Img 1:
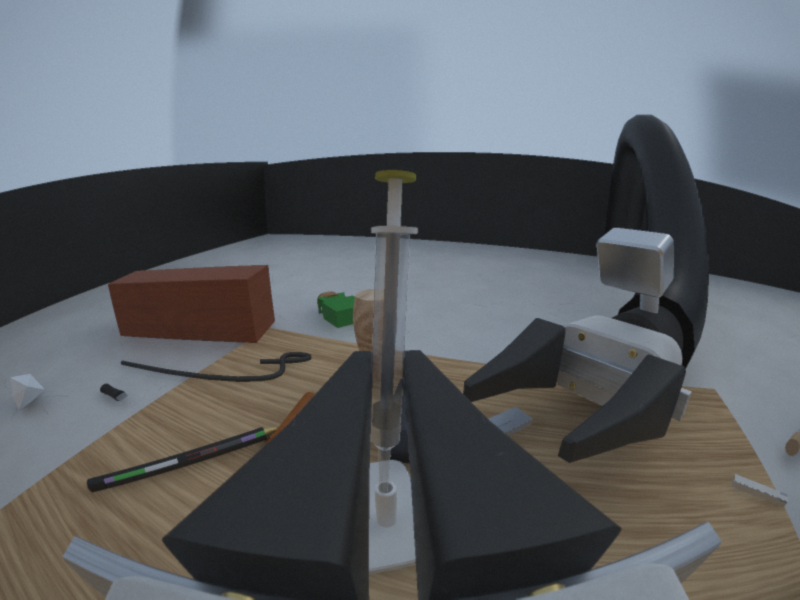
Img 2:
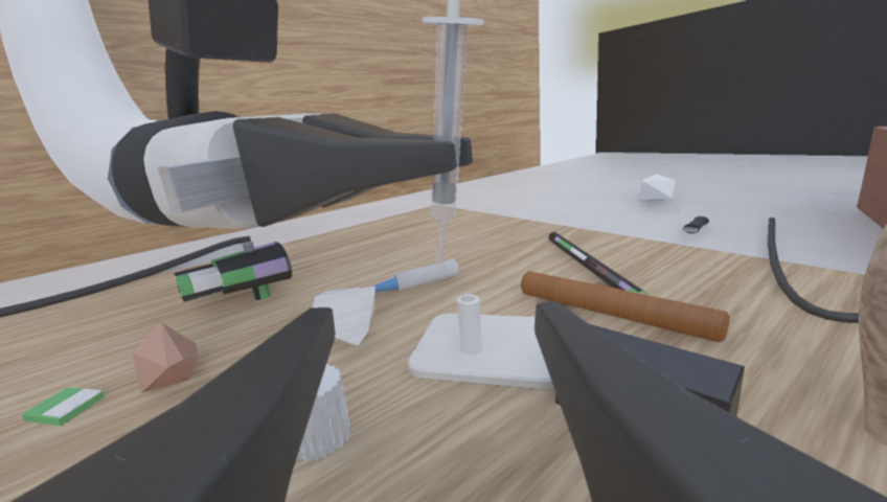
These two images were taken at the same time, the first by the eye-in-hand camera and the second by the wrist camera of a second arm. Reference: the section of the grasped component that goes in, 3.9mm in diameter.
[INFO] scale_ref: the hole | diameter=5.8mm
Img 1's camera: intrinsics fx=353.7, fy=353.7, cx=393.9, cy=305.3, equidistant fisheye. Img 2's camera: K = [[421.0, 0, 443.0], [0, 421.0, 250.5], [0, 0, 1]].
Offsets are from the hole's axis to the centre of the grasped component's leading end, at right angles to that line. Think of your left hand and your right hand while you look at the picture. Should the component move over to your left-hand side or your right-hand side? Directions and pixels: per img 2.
It should move over to the right-hand side.
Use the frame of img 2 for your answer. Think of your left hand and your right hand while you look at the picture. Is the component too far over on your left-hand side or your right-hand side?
It's too far over on the left-hand side.
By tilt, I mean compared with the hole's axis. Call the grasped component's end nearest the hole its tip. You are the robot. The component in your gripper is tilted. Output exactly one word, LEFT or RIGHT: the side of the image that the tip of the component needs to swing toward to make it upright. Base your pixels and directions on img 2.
RIGHT
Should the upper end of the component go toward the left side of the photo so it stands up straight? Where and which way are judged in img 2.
Yes
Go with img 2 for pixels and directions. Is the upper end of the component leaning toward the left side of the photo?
No
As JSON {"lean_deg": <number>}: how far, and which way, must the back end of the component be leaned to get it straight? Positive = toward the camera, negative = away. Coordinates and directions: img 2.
{"lean_deg": -8}
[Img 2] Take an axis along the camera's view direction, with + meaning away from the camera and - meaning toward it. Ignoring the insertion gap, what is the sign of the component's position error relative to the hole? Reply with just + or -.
+
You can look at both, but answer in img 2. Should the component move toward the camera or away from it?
toward
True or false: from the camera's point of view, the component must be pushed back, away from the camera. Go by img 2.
False
